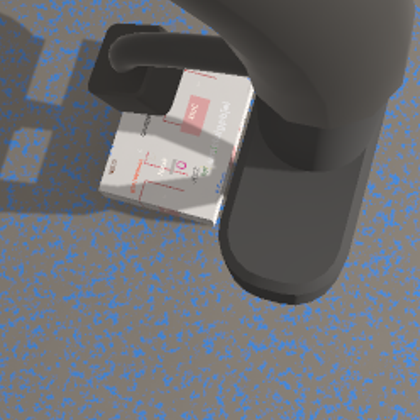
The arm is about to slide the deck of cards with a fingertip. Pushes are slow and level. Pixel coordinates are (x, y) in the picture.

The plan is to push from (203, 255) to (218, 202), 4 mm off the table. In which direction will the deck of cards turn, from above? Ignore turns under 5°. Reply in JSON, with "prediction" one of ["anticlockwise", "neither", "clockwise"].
{"prediction": "anticlockwise"}
